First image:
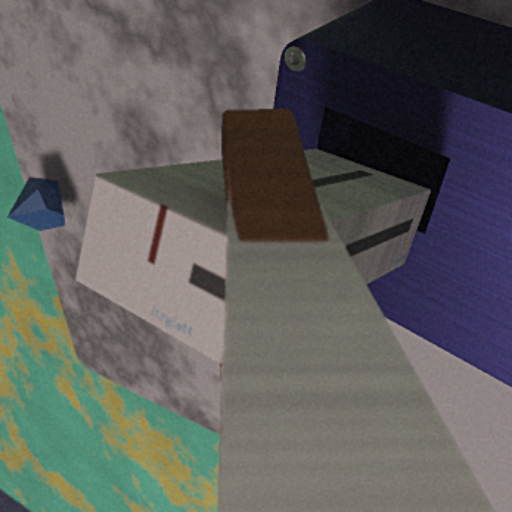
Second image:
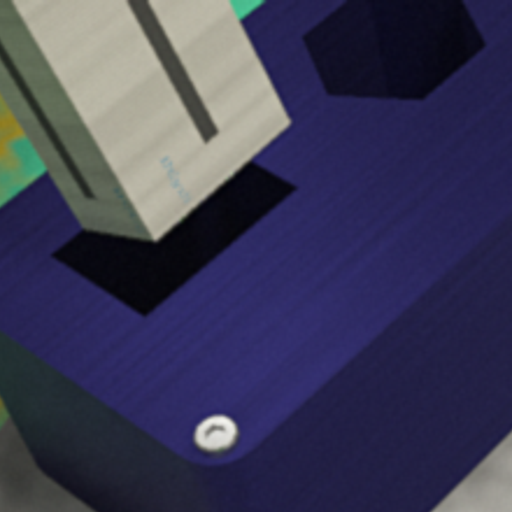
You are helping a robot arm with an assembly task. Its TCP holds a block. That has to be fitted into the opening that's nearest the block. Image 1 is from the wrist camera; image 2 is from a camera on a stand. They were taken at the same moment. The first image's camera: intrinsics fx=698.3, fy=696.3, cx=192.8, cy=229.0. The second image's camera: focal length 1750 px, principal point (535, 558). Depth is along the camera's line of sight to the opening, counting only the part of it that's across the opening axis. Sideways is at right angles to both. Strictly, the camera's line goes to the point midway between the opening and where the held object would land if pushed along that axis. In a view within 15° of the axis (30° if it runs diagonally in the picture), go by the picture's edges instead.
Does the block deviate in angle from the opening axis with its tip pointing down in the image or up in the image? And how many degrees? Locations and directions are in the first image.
Down, 10 deg
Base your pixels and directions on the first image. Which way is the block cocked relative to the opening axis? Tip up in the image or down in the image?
Down
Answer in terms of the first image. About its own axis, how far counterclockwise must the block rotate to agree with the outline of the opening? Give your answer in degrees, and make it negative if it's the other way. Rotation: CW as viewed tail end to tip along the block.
-4
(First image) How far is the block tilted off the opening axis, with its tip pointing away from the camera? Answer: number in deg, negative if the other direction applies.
+19
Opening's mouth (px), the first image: (374, 170)
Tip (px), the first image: (359, 204)
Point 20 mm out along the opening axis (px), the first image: (335, 201)
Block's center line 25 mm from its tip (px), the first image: (317, 216)
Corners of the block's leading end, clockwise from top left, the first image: (316, 148), (431, 189), (404, 263), (296, 217)
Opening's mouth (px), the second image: (175, 221)
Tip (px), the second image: (188, 177)
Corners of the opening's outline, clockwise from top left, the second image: (49, 255), (202, 132), (299, 187), (145, 318)
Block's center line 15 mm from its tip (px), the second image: (142, 97)
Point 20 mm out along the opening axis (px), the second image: (142, 131)
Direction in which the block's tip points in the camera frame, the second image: [0.35, 0.70, 0.62]
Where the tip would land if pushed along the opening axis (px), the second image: (204, 223)
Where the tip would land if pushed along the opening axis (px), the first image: (379, 187)
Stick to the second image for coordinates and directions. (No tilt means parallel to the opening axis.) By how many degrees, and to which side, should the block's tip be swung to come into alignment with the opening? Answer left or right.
10 degrees, left
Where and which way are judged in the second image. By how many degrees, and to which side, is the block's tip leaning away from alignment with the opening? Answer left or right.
10 degrees, right
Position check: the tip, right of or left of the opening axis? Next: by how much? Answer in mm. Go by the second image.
Right, 4 mm
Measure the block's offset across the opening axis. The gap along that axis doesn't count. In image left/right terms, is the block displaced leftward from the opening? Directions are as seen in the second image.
No
